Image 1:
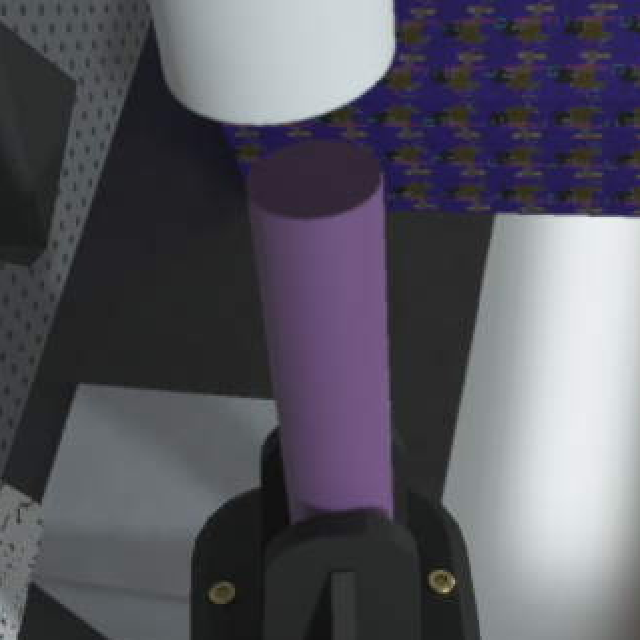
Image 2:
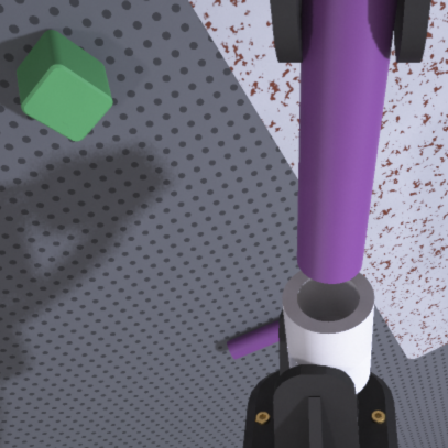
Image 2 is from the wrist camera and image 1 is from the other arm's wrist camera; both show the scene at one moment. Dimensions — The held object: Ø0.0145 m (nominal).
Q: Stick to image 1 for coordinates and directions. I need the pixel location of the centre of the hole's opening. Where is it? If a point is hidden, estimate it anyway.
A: (278, 53)
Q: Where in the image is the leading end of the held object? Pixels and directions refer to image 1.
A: (313, 178)
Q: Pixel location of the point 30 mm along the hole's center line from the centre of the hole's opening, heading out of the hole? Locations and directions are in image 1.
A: (309, 285)
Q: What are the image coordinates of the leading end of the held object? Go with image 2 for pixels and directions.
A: (329, 259)
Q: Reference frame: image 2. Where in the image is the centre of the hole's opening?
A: (328, 297)
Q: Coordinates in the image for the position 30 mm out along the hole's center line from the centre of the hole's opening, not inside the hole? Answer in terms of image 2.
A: (325, 197)
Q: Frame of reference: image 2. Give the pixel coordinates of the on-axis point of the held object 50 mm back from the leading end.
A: (347, 23)
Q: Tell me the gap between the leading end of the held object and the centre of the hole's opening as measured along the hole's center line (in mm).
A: 14.6 mm
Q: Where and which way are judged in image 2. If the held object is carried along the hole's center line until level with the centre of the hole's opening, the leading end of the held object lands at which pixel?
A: (330, 303)
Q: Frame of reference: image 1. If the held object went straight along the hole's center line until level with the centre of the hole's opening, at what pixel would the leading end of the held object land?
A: (299, 54)
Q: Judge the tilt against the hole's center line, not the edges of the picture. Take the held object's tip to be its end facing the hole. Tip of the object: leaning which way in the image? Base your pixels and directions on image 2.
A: Left
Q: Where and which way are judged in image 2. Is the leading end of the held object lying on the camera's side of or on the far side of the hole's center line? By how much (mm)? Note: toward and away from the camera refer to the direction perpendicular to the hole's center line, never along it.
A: Camera's side, 2.0 mm
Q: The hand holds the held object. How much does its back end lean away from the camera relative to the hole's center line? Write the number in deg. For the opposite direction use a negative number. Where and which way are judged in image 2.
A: 1.5
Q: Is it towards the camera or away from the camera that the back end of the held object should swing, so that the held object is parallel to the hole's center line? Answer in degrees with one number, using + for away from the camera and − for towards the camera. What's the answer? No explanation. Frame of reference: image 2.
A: -1.5
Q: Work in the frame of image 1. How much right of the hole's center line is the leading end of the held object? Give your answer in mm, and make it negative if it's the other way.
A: 2.0
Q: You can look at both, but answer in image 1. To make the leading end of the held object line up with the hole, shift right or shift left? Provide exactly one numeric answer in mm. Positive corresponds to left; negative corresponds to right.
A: 2.0
